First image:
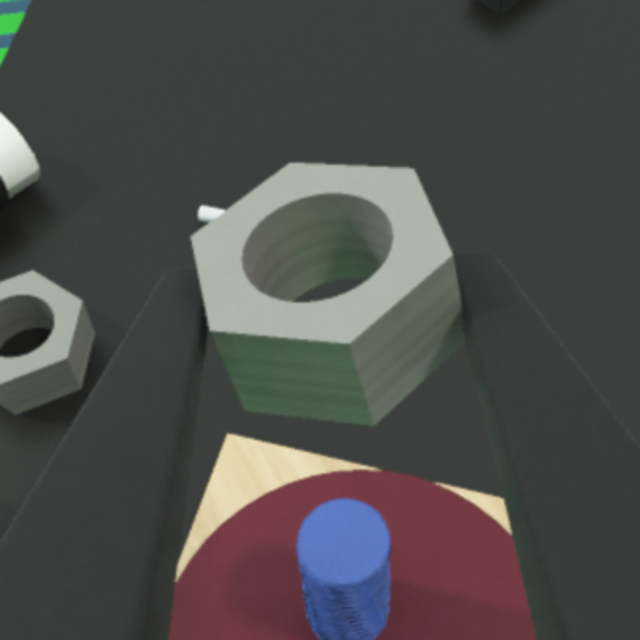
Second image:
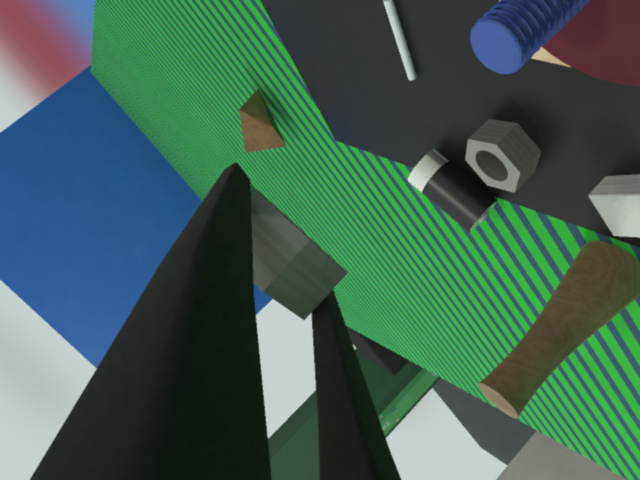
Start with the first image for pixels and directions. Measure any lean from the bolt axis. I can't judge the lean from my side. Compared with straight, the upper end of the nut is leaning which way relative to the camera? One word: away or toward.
away
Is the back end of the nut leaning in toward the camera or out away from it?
away
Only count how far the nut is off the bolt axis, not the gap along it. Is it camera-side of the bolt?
Yes.
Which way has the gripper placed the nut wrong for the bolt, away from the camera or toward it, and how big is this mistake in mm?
Toward the camera, 1.9 mm.
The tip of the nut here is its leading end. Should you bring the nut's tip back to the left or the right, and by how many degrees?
The left, 10°
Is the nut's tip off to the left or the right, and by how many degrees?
The right, 10°
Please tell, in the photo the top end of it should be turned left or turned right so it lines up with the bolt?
right
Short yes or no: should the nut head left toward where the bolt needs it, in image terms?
Yes
